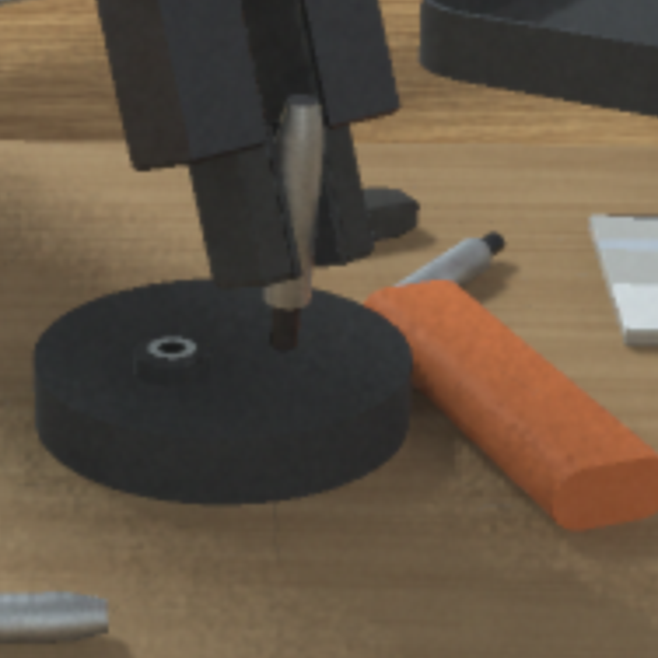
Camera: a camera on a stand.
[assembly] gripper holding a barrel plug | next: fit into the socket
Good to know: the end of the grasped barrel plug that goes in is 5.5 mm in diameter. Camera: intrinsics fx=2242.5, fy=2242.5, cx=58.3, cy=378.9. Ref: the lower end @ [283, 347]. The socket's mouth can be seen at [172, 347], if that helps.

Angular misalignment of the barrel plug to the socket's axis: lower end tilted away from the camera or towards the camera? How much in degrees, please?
away, 4.0 degrees

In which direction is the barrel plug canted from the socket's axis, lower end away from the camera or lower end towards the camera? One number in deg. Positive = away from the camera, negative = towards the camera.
4.0

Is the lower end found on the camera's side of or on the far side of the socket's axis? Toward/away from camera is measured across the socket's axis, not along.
camera's side

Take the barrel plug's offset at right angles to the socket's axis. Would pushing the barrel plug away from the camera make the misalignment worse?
No

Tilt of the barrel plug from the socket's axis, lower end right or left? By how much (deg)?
left, 3.2 degrees

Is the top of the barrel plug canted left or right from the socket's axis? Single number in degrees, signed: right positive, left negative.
3.2

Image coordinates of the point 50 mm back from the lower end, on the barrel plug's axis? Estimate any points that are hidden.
[301, 114]

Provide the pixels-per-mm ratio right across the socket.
4.8

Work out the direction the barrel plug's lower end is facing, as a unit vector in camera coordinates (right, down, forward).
[-0.02, 0.87, 0.50]

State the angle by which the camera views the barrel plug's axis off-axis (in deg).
61.3 degrees

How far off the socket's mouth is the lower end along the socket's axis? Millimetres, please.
9.6 mm

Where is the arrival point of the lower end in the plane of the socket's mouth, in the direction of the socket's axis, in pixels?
[282, 390]

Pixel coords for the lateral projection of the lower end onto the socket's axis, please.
[171, 306]
